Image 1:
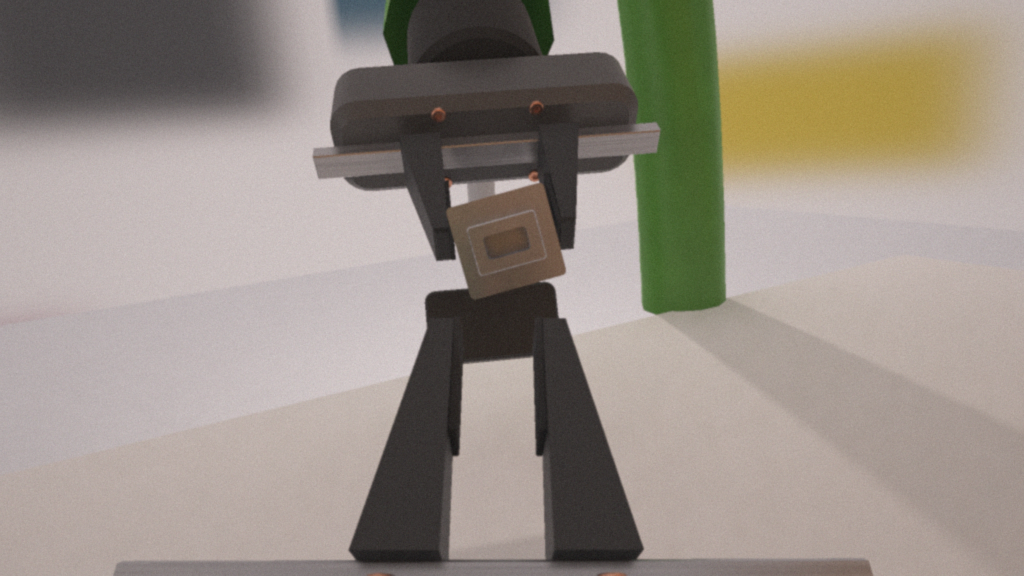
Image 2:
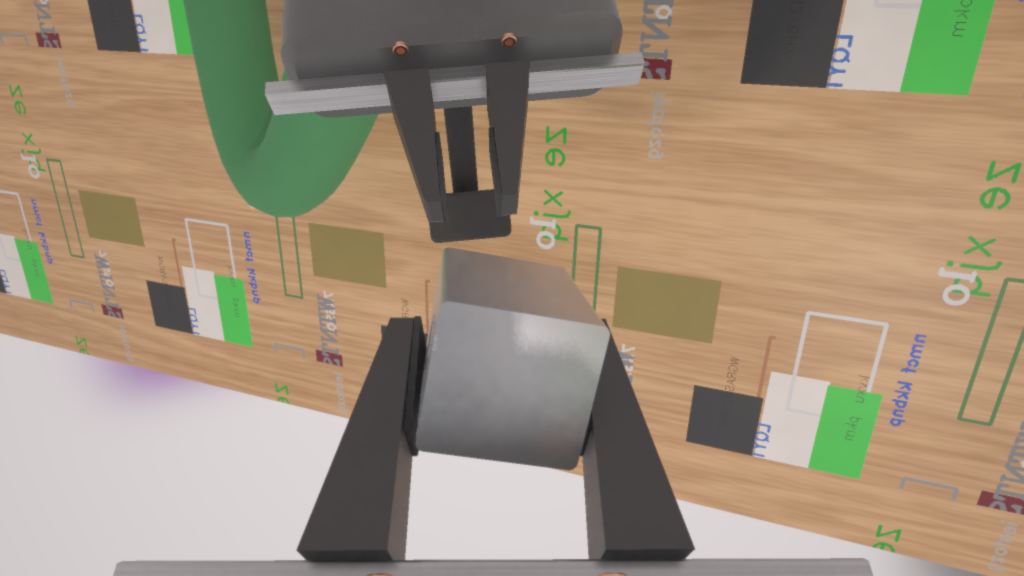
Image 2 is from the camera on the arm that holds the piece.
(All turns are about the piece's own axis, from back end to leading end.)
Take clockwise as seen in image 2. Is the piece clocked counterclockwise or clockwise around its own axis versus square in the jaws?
clockwise
